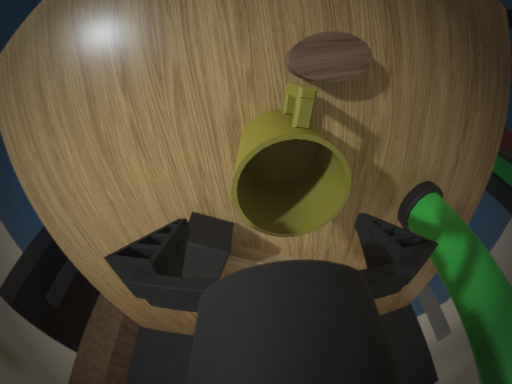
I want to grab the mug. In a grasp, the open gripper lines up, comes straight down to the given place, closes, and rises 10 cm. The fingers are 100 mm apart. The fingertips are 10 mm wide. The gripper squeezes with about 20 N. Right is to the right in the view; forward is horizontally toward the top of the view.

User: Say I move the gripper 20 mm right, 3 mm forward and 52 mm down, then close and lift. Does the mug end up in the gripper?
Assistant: Yes

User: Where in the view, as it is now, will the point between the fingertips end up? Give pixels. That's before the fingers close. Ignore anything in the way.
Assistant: [295, 175]

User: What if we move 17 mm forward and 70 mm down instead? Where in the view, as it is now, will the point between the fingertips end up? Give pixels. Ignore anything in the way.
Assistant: [268, 149]

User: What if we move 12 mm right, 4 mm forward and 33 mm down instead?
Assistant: [289, 187]

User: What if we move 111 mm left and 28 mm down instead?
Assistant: [126, 196]

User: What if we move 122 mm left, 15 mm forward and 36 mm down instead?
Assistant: [115, 174]
